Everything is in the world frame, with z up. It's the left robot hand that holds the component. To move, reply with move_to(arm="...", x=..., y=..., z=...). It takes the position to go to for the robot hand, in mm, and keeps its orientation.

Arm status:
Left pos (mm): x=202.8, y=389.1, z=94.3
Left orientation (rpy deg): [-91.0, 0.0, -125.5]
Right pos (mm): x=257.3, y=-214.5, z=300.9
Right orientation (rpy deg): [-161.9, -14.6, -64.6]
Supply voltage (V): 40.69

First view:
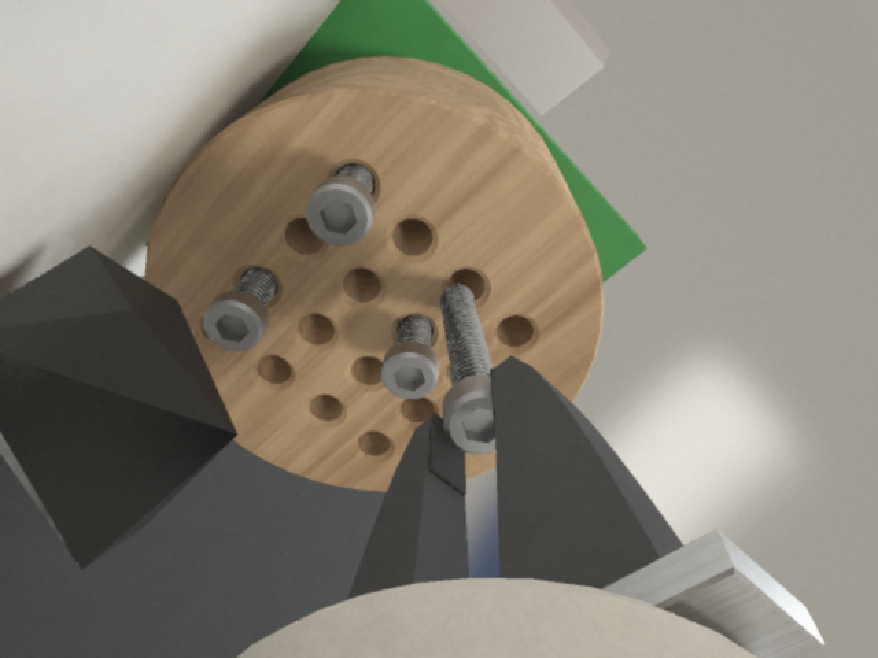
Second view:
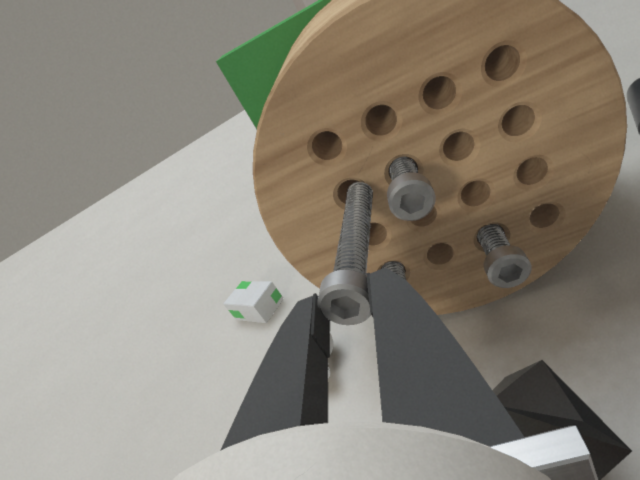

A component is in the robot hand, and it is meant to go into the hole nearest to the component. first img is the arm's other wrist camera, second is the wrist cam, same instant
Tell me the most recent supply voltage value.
40.69 V
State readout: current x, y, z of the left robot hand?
x=202.8, y=389.1, z=94.3
